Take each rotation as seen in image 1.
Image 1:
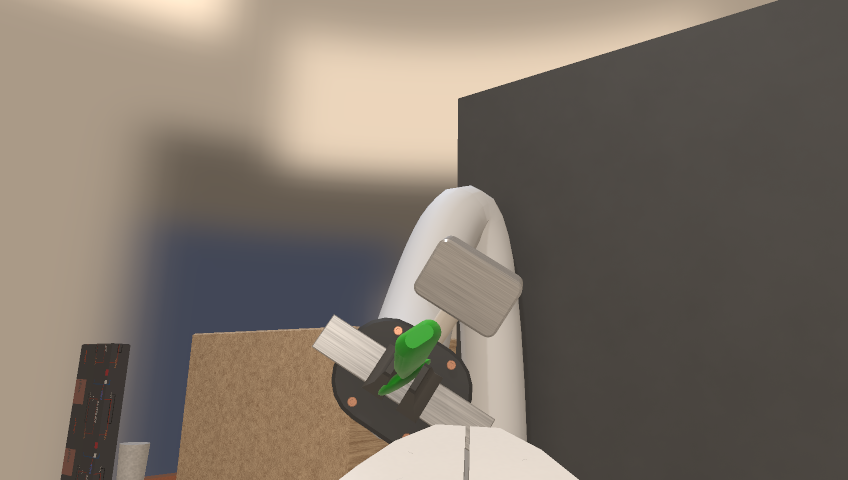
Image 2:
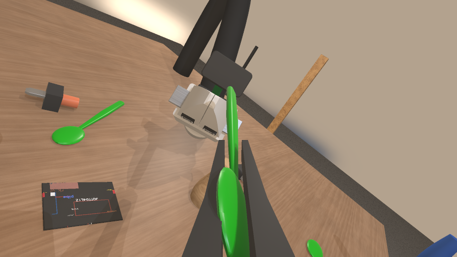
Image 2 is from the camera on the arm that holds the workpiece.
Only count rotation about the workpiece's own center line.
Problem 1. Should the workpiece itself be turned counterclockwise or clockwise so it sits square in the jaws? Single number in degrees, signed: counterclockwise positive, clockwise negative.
25

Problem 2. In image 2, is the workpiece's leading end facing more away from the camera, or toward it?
Away

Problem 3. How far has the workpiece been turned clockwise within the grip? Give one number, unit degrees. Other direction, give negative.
25
